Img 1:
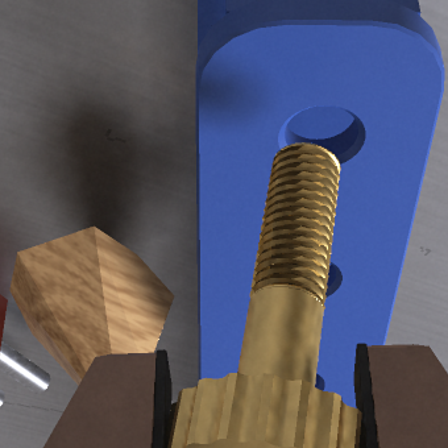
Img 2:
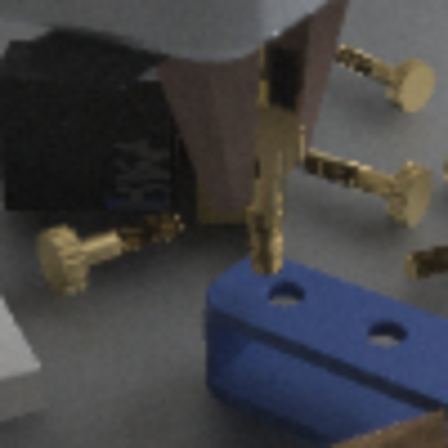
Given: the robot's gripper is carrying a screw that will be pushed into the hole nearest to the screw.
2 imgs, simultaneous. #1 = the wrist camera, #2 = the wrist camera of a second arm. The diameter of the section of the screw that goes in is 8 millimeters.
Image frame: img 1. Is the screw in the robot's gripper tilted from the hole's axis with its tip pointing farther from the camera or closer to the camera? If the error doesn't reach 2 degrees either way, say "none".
none
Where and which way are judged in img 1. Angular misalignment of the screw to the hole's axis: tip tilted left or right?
right
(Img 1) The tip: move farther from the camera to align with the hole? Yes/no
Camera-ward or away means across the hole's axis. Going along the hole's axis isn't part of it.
yes
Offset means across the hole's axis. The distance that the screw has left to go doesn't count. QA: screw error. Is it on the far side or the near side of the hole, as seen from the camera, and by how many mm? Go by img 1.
Near side, 3.8 mm
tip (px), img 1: [306, 164]
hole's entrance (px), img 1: [321, 137]
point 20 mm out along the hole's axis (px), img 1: [333, 266]
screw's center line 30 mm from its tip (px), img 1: [274, 391]
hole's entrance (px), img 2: [284, 293]
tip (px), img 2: [267, 266]
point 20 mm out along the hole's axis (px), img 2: [286, 223]
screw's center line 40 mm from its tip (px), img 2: [261, 130]
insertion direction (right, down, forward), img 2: [0.01, 0.81, 0.59]
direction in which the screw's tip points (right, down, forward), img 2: [0.06, 0.70, 0.71]
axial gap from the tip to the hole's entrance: 7.9 mm
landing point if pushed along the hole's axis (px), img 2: [266, 293]
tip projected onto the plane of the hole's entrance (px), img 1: [302, 116]
